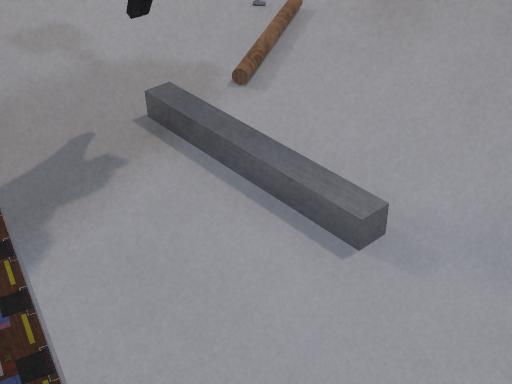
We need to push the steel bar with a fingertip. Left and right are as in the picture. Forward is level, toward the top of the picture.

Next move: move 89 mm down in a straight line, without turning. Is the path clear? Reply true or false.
false
